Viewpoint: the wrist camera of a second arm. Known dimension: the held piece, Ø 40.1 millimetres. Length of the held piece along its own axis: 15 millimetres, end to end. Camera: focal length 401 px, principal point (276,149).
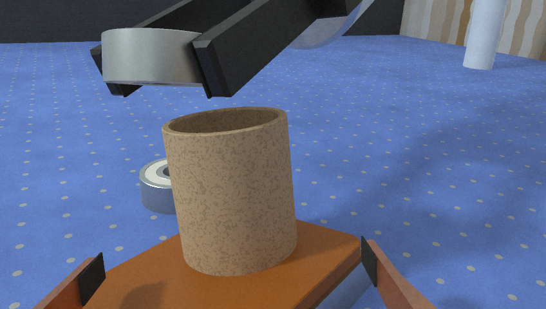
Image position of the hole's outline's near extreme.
(230,130)

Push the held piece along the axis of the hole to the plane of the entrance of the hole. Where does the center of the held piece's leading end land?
(172,128)

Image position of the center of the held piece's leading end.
(165,84)

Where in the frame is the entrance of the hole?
(225,118)

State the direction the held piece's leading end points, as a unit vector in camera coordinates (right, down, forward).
[-0.02, 0.99, 0.11]

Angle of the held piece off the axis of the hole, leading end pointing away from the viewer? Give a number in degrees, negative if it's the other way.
-9

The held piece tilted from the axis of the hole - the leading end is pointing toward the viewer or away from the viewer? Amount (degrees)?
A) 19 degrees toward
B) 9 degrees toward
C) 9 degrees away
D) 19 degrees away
B

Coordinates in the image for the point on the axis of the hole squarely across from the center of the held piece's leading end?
(219,76)

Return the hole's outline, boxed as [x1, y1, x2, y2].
[170, 107, 278, 132]

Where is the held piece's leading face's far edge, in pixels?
(167,86)

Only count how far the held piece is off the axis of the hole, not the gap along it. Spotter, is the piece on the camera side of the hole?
Yes

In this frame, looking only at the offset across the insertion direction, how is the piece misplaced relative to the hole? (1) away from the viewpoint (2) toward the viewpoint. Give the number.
2

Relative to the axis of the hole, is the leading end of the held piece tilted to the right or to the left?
left

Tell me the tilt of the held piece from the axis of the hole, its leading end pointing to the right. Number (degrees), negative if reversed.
-8

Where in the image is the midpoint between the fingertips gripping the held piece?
(152,73)

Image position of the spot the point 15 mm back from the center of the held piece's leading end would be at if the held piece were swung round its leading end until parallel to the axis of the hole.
(157,39)

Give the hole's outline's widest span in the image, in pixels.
108 px

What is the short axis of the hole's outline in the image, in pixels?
21 px
